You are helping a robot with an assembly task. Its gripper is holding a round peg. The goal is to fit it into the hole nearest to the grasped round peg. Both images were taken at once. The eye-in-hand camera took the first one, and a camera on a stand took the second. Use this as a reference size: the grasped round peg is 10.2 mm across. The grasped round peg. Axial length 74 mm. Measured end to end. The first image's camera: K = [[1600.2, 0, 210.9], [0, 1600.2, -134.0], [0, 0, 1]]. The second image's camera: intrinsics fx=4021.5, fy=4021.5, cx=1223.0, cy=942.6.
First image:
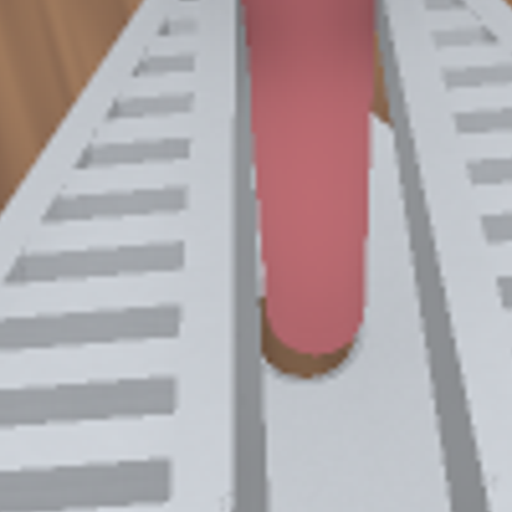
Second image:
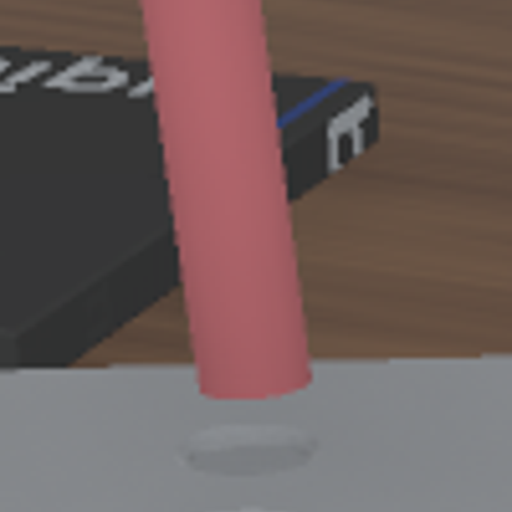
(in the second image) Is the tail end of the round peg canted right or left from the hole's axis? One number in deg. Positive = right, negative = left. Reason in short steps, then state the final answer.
Bottom at [255, 384]
30 mm back along its center line: [209, 57]
If it were straight, that would be at [231, 62]
The difference has a component of 21.8 px left
At about 11.6 px/mm, that's 21.8 / 11.6 = 1.9 mm
Its tail end leans asin(1.9 / 30) = 4° that way, so its bottom points right
Answer: -4
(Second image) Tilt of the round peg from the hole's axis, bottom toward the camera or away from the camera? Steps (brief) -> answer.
Bottom at [255, 384]
30 mm back along its center line: [209, 57]
If it were straight, that would be at [231, 62]
The difference has a component of 7.2 px away from the camera
At about 3.14 px/mm, that's 7.2 / 3.14 = 2.3 mm
Its tail end leans asin(2.3 / 30) = 4° that way, so its bottom points toward the camera
Answer: Toward
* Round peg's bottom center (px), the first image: [315, 306]
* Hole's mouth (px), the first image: [304, 321]
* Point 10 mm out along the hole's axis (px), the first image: [302, 291]
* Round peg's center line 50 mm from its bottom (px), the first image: [309, 46]
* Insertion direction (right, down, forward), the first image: [0.06, 0.55, 0.84]
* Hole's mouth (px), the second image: [248, 449]
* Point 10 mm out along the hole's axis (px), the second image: [240, 346]
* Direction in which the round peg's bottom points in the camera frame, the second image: [0.04, 0.91, 0.42]
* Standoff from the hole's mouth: 6.1 mm
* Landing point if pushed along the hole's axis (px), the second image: [260, 446]
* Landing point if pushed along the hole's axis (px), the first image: [315, 325]
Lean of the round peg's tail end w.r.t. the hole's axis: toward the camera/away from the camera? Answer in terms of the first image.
Away
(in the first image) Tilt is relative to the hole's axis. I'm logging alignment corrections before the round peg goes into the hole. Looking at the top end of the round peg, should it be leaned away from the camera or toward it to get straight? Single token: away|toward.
toward
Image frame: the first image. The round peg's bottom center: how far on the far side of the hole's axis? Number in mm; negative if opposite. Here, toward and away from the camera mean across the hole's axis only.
-0.4
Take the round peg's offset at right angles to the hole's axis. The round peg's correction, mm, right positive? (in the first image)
-1.2 mm
